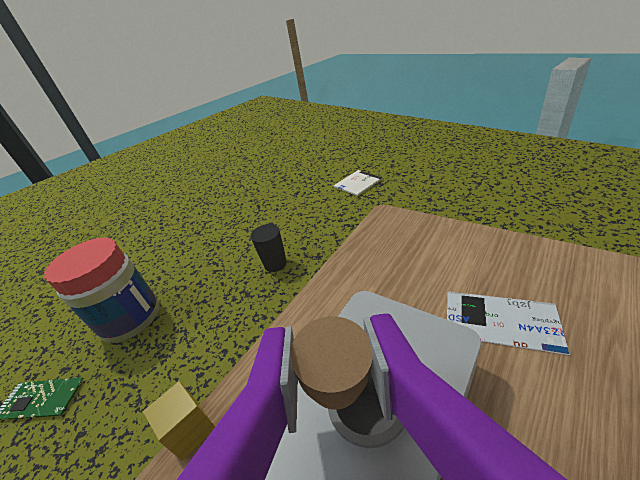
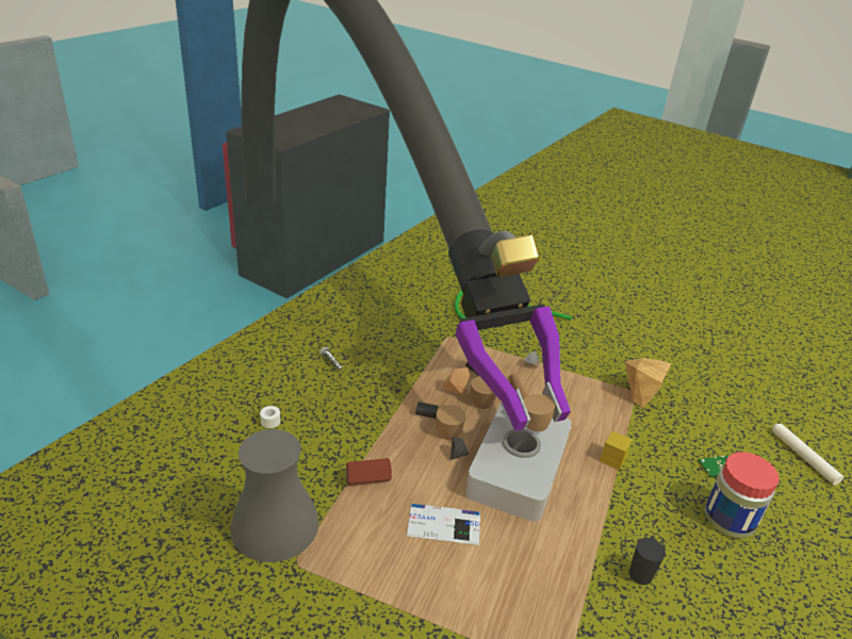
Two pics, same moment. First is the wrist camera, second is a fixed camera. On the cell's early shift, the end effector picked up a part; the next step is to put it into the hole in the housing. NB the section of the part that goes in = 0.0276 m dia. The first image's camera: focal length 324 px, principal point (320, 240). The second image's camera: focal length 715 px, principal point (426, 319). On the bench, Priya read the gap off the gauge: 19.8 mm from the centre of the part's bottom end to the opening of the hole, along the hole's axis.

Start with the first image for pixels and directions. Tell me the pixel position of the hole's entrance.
(367, 399)
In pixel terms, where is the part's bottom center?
(334, 382)
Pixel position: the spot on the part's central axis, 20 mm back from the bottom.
(331, 356)
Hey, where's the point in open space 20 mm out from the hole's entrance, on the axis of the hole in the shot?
(363, 376)
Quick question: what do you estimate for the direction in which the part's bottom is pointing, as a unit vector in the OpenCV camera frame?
[0.09, 0.75, 0.66]
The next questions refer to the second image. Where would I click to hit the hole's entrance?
(522, 441)
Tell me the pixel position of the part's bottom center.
(536, 424)
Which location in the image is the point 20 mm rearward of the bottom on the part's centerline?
(538, 407)
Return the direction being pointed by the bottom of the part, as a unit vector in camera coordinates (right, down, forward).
[0.01, 0.84, 0.54]
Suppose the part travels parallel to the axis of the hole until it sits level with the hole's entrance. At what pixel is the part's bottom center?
(533, 439)
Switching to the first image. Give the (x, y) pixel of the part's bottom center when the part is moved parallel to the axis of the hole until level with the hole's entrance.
(340, 404)
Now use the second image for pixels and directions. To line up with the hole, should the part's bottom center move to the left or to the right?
Left
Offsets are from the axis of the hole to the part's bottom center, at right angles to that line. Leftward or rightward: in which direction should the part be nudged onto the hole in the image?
Leftward
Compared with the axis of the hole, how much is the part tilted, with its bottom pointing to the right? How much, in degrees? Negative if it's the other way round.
5.2
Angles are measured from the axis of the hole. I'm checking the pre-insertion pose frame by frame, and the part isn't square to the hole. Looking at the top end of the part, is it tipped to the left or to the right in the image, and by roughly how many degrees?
To the left, about 5.2°
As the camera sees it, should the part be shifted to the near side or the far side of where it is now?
the near side
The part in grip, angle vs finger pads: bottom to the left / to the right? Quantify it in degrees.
0.0°
